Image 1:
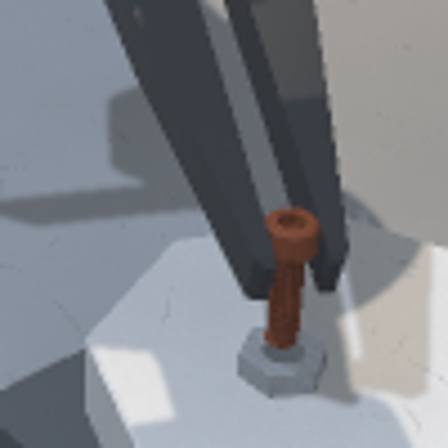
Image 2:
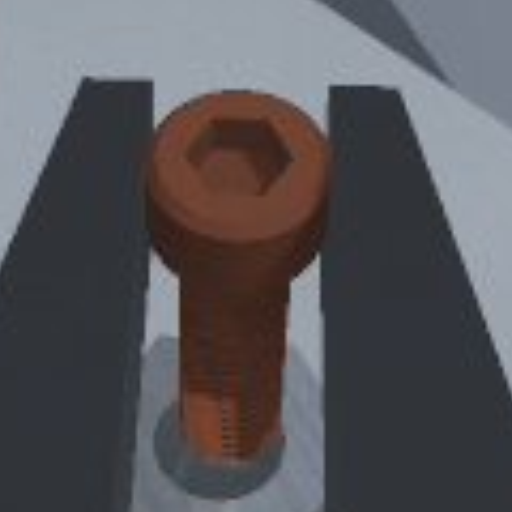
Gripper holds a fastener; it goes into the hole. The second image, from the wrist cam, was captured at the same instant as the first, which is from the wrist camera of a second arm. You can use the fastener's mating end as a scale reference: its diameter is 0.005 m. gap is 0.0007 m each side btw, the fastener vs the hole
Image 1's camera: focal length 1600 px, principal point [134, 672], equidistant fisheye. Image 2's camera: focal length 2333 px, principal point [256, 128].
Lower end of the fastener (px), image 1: [281, 339]
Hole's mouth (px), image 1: [283, 350]
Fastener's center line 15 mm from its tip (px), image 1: [289, 256]
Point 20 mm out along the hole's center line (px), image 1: [294, 238]
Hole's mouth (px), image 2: [219, 442]
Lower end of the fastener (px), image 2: [230, 418]
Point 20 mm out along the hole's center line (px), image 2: [224, 200]
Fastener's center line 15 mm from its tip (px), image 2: [235, 240]
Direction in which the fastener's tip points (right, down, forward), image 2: [-0.02, 0.61, 0.79]
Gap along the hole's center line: 2.1 mm
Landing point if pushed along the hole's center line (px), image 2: [229, 441]
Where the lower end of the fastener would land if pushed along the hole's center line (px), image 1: [280, 351]
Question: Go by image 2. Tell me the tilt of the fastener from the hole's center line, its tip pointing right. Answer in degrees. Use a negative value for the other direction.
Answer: 0
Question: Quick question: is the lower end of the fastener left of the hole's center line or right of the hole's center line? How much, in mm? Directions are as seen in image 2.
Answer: 0.5 mm right
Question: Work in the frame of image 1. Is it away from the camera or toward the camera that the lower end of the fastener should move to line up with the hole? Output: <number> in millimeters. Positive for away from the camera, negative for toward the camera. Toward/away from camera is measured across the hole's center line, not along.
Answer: 0.2
